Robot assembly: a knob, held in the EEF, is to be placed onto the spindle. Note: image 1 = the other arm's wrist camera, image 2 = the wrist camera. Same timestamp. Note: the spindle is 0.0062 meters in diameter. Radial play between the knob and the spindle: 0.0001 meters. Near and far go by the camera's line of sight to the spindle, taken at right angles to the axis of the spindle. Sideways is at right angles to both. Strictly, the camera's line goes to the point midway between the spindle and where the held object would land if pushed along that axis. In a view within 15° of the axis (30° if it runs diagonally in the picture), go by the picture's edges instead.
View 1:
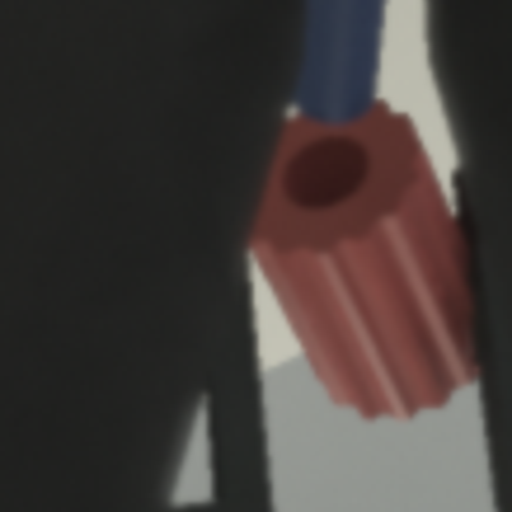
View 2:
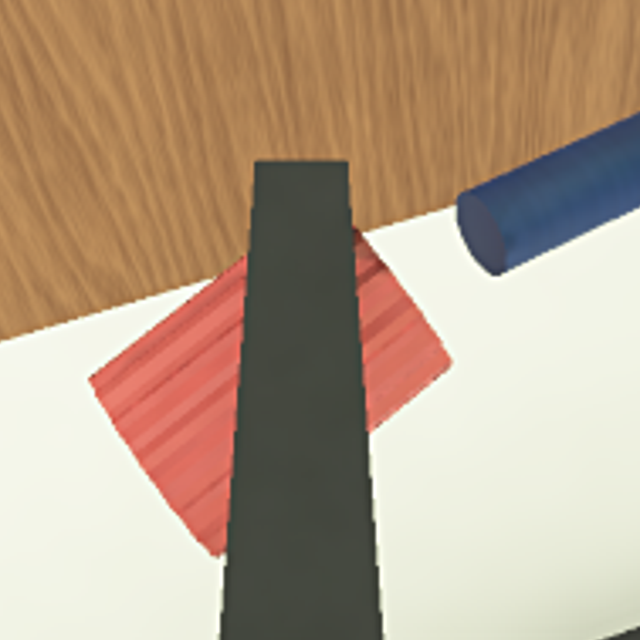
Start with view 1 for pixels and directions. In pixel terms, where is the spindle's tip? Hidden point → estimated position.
(331, 91)

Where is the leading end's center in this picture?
(325, 171)

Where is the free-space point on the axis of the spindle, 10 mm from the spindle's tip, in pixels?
(322, 194)

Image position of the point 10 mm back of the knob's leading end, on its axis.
(367, 260)

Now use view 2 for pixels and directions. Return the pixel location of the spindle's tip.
(480, 234)

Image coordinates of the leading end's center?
(386, 278)

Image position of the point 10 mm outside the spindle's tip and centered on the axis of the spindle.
(357, 291)

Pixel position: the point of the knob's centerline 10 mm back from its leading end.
(268, 373)

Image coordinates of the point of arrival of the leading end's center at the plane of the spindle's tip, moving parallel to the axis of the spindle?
(480, 234)

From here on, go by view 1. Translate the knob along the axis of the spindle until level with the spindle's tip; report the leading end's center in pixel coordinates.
(332, 91)

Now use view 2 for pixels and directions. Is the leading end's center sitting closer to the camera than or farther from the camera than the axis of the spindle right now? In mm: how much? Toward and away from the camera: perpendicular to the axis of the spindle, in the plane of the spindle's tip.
0.1 mm farther

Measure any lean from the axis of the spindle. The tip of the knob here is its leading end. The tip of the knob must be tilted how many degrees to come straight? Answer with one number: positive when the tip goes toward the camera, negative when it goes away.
-17°

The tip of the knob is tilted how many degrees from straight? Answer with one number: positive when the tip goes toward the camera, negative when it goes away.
+17°

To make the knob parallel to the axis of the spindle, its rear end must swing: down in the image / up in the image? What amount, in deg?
13° up

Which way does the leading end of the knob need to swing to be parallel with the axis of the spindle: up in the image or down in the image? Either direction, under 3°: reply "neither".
Down
